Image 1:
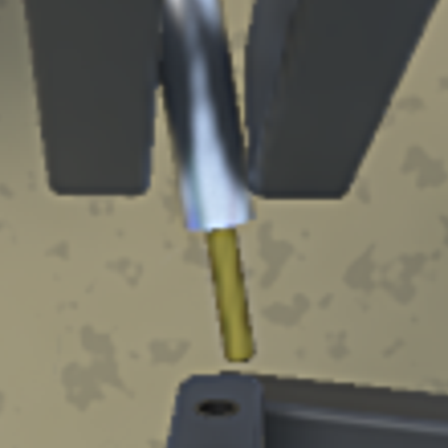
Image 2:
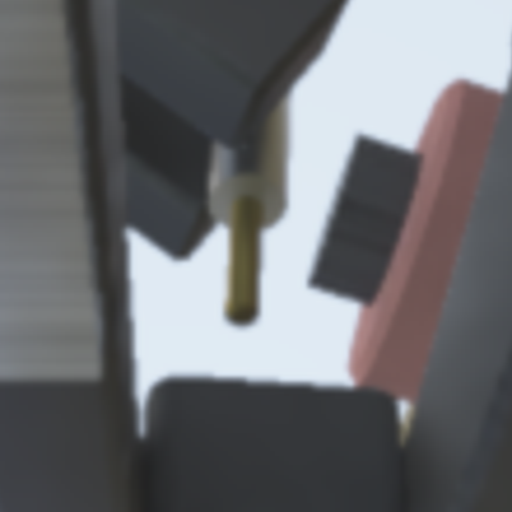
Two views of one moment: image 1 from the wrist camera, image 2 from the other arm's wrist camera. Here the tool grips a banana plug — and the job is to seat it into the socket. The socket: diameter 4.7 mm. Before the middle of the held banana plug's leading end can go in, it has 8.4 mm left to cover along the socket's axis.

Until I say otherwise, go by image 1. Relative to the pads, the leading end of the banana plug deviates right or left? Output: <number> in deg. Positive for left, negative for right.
-10
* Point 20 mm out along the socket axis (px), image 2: (270, 254)
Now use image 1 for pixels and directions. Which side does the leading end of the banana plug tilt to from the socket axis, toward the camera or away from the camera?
Toward
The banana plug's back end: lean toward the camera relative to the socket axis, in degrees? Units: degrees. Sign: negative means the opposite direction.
-6
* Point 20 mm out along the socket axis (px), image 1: (213, 262)
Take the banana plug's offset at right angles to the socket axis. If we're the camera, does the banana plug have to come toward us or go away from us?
away from us
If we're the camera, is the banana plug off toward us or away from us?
toward us
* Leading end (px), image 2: (241, 320)
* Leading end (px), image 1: (240, 360)
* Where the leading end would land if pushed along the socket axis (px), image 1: (242, 421)
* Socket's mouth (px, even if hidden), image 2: (276, 403)
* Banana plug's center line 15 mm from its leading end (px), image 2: (246, 223)
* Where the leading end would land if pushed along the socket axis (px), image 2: (242, 385)
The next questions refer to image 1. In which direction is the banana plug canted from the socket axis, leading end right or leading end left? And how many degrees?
7° right
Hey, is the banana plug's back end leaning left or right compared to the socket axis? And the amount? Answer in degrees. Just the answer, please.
7° left
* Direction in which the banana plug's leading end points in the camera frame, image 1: [0.16, 0.98, 0.11]
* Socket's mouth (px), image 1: (216, 408)
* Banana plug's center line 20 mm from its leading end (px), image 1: (216, 206)
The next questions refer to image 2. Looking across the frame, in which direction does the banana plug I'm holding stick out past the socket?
To the left.
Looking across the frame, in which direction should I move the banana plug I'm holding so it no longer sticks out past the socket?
To the right.
